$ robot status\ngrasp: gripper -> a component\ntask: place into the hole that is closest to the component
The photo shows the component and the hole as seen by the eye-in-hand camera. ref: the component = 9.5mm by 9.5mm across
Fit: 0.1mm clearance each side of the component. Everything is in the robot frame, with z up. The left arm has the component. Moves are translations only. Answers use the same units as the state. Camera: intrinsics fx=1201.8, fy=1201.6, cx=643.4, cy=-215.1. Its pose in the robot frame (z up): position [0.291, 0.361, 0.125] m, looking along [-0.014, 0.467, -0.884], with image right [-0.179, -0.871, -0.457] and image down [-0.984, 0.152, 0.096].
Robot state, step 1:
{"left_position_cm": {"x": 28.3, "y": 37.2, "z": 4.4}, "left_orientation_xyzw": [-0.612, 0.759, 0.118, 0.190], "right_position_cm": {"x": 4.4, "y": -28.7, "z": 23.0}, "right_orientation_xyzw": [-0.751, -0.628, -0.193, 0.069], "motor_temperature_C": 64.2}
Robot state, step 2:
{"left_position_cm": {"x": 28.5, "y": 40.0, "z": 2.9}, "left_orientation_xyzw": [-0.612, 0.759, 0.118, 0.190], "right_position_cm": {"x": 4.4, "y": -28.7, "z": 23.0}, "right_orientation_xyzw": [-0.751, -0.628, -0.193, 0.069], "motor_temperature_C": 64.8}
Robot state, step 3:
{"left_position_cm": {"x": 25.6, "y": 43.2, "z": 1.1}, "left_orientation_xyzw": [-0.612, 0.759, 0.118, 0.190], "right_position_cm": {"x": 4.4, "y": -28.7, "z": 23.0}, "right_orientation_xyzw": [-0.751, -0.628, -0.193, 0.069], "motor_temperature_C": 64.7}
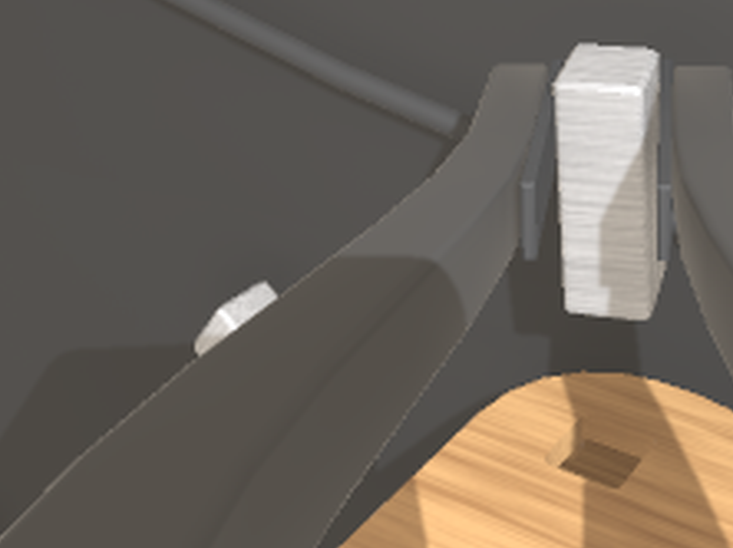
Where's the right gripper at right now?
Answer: {"x": 4.4, "y": -28.7, "z": 23.0}

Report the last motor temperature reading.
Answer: 64.7 C
